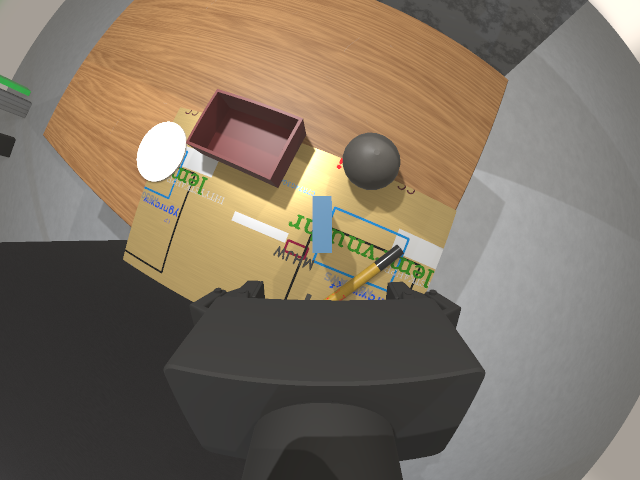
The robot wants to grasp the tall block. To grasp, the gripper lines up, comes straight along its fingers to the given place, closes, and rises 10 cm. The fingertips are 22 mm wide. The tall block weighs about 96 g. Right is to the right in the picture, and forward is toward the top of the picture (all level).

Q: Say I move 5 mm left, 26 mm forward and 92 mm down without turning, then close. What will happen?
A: It's held firmly, and lifts cleanly.
